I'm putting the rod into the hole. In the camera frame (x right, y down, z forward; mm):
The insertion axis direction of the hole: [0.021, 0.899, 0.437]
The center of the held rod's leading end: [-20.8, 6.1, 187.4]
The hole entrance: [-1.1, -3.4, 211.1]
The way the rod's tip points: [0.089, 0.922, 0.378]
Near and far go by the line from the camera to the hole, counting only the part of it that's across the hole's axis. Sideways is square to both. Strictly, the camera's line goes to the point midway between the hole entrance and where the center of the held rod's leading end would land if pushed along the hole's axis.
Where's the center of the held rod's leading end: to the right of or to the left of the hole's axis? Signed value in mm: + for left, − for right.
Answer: +22
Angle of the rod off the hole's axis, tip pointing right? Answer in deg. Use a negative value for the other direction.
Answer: +4
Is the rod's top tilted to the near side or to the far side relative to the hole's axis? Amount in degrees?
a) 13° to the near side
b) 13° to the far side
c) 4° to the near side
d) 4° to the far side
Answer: d
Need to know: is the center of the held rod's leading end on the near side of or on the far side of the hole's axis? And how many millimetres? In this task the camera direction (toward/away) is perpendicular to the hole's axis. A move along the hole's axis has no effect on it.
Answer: near side, 24 mm
